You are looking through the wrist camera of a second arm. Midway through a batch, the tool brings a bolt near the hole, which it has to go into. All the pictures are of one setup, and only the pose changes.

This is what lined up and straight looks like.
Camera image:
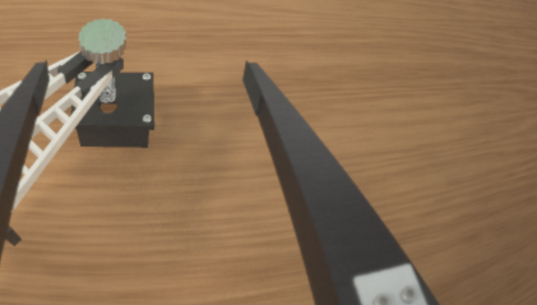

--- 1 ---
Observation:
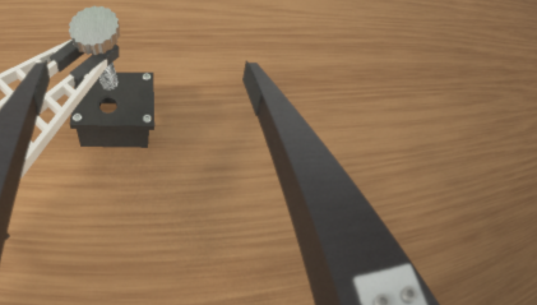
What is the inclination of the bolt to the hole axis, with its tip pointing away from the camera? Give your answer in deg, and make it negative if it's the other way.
5
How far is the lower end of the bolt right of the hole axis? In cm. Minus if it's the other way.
0.23
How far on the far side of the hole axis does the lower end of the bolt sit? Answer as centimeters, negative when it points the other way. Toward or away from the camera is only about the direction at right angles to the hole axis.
0.20
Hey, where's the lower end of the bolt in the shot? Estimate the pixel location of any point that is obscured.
x=109, y=83
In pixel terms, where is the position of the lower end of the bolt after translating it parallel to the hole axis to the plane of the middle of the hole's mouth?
x=111, y=101

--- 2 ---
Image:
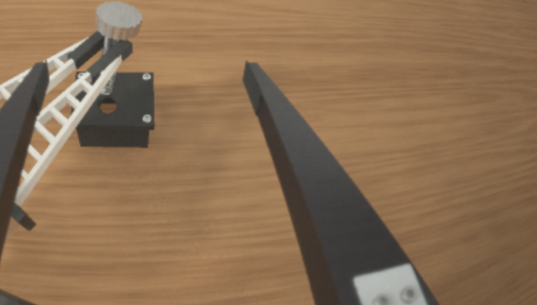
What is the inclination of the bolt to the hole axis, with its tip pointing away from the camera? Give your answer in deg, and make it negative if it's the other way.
-9
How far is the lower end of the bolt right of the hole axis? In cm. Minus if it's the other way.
-0.22
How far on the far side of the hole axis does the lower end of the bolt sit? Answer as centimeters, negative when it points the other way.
0.15
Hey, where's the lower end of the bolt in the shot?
x=103, y=89
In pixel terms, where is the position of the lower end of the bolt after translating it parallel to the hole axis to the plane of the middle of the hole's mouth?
x=105, y=102

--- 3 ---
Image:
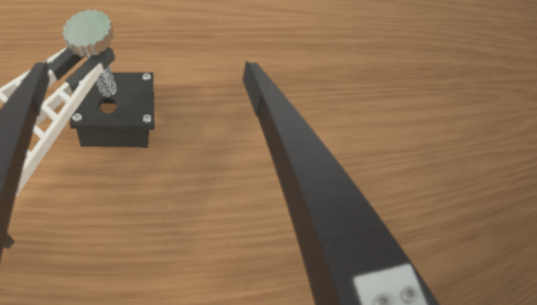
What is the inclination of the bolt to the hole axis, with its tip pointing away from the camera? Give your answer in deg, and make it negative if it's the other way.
1
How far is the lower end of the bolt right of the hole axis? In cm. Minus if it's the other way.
0.11
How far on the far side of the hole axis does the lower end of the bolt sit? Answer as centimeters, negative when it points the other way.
-0.14
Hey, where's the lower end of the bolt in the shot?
x=108, y=89
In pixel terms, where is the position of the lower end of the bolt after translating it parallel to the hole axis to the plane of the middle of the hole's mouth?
x=109, y=105

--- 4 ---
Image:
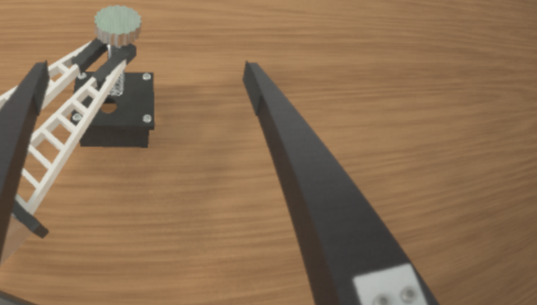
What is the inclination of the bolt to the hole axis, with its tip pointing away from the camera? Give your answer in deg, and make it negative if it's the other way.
-6
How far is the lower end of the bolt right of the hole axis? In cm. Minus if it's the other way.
0.59
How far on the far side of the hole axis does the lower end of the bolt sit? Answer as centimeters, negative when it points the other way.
0.21
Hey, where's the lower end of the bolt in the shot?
x=115, y=90
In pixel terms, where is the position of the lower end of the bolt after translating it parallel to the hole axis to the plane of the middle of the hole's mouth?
x=115, y=101

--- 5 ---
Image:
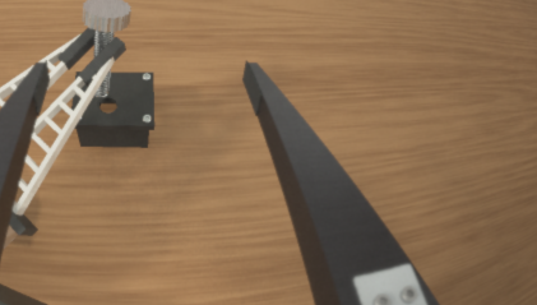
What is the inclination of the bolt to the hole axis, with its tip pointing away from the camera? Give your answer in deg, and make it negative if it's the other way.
-15
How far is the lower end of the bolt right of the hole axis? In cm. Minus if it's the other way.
-0.50
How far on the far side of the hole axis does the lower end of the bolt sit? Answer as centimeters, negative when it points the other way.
-0.65
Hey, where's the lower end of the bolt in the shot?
x=99, y=92
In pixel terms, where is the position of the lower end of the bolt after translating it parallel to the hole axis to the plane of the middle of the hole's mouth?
x=102, y=112

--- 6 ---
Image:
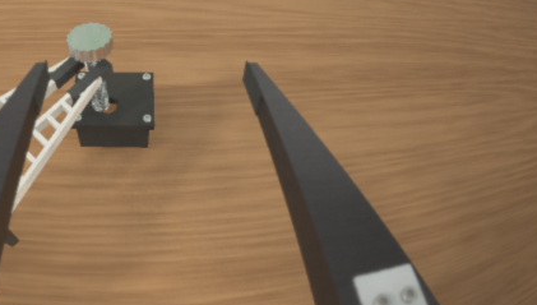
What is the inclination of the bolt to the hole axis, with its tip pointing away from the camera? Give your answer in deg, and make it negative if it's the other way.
-9
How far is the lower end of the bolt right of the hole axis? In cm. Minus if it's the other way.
-0.53
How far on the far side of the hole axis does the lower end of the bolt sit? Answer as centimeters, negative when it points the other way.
-0.37
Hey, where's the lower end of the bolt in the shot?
x=101, y=106
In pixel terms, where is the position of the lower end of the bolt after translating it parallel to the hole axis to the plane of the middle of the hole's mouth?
x=101, y=108

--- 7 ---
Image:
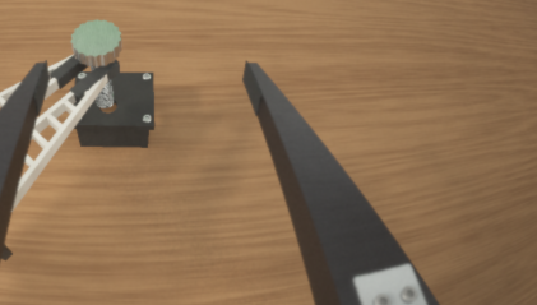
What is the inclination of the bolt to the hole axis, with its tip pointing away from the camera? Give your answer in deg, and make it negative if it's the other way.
-1
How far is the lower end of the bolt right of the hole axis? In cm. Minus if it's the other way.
-0.20
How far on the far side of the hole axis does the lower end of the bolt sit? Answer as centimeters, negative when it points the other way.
-1.00
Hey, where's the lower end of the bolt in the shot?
x=105, y=101
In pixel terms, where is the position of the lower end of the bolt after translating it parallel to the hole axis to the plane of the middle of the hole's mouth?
x=106, y=115
